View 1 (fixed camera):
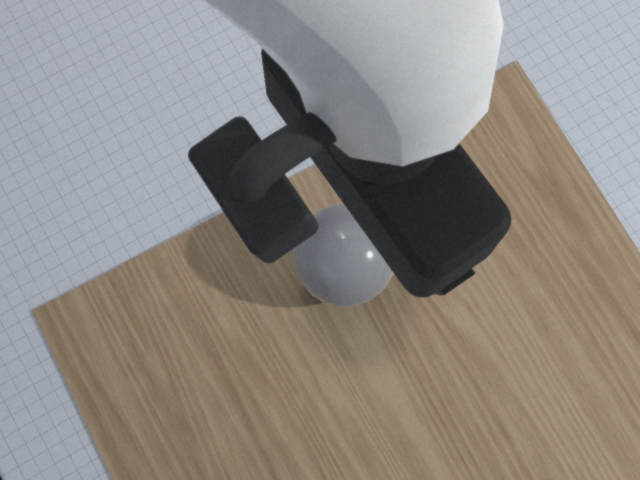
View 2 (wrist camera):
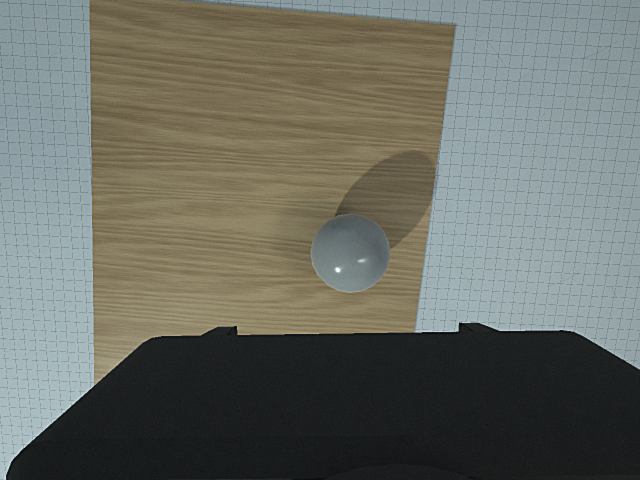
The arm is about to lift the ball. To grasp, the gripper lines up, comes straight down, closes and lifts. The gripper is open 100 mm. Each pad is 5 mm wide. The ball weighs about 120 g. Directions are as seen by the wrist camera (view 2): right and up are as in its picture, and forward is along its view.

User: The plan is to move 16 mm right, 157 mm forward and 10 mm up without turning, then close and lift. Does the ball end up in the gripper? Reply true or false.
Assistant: false

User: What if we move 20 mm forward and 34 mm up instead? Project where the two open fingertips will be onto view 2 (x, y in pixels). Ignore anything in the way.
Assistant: (246, 253) and (442, 250)

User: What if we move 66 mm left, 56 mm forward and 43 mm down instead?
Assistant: (150, 377) and (314, 375)
